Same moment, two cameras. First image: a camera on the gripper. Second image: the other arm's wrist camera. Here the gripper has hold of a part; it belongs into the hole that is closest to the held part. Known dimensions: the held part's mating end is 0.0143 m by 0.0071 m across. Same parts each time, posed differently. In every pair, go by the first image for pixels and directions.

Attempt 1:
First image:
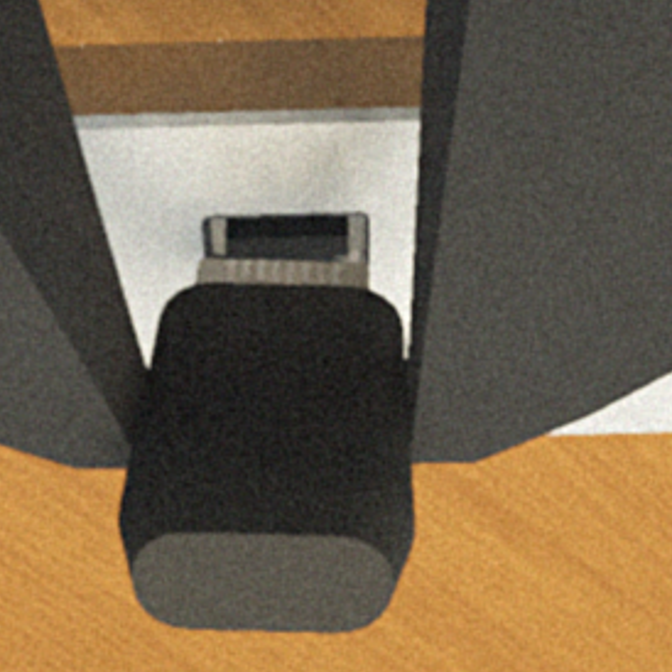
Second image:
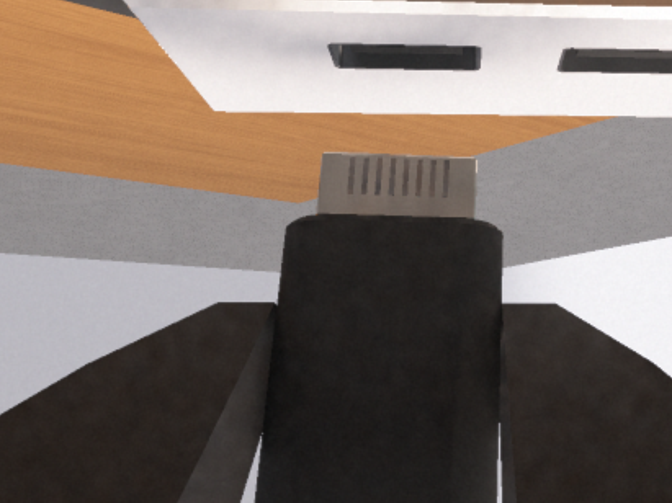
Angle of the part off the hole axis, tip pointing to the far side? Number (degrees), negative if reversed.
4
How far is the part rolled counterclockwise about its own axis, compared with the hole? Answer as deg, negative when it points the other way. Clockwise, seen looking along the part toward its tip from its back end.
-3
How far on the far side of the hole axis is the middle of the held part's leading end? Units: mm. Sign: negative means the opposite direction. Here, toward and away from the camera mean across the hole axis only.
-2.6
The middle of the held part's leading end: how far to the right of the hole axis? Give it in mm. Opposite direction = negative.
-0.1
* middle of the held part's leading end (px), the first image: (284, 297)
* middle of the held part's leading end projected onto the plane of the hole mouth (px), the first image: (286, 227)

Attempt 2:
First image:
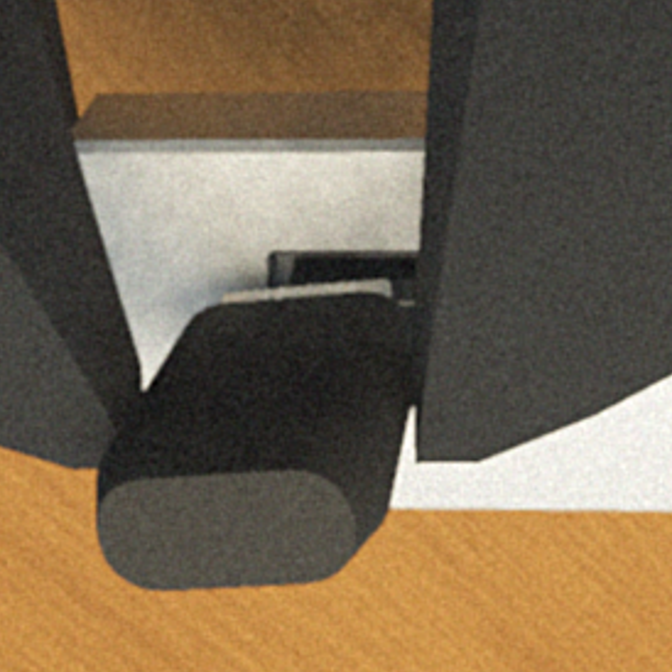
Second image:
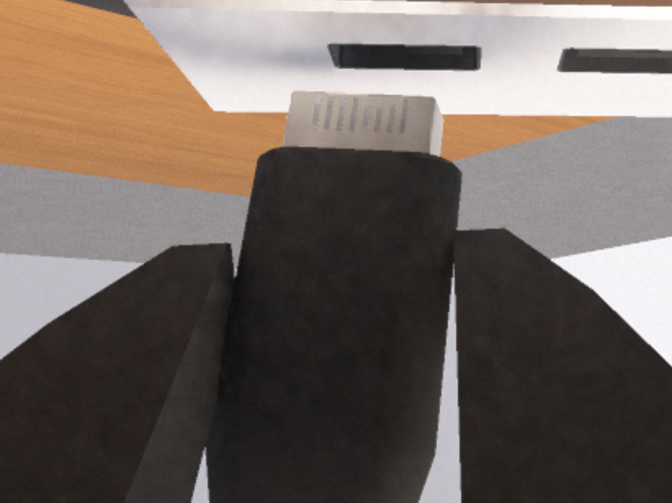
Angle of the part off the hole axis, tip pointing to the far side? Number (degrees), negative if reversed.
3
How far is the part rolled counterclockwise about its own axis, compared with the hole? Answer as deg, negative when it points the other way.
7
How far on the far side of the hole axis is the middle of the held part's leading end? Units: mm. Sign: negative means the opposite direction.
1.5
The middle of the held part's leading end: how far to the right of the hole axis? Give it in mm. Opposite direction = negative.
-3.3
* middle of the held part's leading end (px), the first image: (311, 325)
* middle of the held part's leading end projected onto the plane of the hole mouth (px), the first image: (315, 303)
